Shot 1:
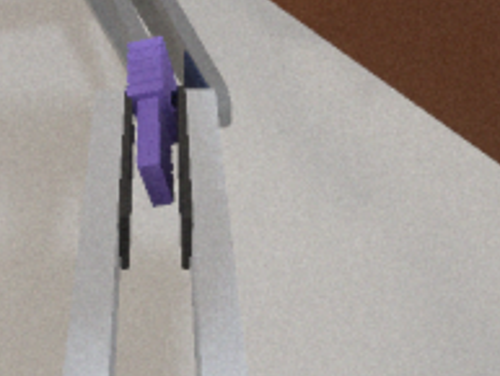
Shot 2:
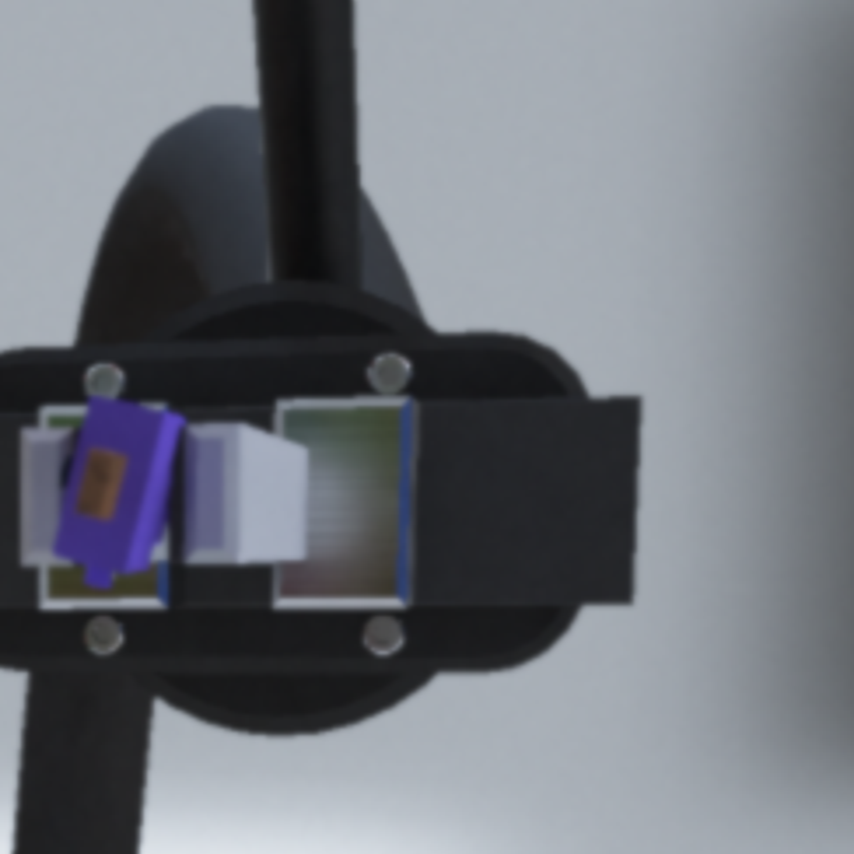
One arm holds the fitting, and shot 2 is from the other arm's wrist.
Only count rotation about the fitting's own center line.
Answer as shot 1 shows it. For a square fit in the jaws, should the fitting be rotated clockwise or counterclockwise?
Clockwise

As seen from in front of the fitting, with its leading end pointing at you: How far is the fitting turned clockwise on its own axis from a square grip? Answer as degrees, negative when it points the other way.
14

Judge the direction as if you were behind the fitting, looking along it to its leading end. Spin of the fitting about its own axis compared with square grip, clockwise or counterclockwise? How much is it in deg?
14° counterclockwise
